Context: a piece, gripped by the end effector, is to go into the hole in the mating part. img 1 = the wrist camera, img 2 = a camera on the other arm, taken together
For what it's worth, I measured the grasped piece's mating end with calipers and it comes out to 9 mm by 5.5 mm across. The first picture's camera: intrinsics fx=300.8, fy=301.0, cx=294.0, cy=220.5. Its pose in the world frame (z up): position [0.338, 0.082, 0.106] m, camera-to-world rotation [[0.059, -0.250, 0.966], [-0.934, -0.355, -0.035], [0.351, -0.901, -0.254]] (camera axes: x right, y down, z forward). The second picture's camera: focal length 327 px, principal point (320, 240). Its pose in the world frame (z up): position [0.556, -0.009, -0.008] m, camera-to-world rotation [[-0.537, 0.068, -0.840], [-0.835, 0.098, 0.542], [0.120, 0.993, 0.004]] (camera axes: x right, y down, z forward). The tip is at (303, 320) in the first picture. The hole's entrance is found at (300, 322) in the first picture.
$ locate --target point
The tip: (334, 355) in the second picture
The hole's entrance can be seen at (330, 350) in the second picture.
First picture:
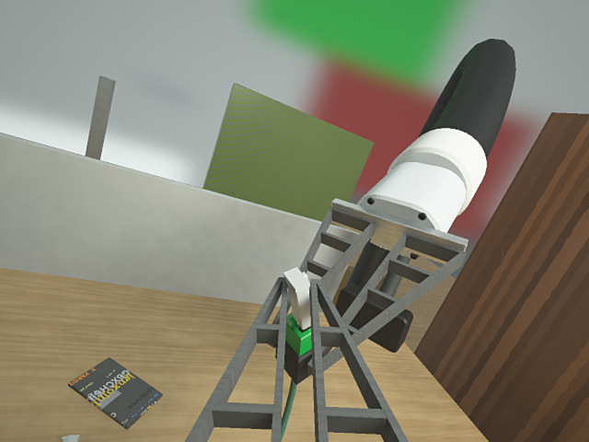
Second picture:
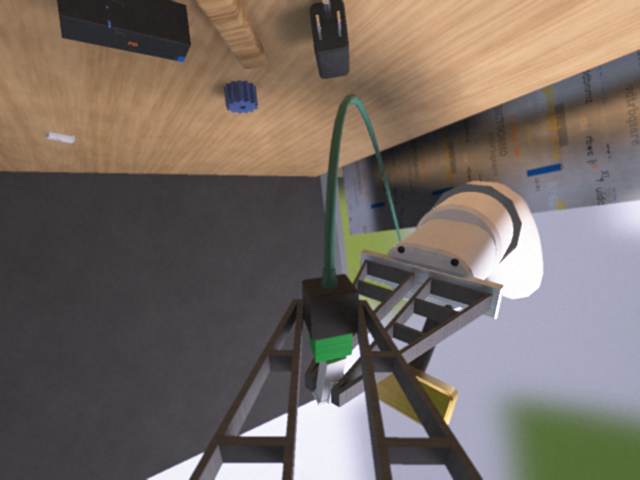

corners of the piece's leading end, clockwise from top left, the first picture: (292, 315), (304, 310), (314, 324), (302, 330)
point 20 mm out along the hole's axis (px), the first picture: (303, 287)
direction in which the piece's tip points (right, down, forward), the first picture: [0.13, 0.84, 0.52]
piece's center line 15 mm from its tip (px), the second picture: (329, 381)
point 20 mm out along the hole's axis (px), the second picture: (330, 390)
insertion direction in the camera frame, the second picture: [-0.02, -0.93, -0.37]
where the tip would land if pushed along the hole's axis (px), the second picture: (334, 350)
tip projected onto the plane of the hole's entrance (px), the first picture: (302, 324)

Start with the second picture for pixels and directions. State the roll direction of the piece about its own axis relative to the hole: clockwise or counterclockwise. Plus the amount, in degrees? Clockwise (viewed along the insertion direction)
10° clockwise

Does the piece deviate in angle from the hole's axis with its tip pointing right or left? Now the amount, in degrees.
7° right

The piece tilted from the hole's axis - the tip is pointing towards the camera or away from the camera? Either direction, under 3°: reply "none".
towards

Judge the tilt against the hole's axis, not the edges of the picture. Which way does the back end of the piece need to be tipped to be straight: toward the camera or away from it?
The back end needs to be tipped toward the camera.

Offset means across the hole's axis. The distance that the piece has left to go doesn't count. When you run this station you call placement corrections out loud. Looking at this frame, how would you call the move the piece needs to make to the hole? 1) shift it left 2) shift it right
1

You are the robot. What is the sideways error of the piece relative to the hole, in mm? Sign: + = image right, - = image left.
+1.4 mm

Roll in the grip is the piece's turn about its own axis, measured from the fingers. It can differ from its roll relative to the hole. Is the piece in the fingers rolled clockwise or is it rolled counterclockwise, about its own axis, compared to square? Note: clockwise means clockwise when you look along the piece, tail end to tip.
counterclockwise
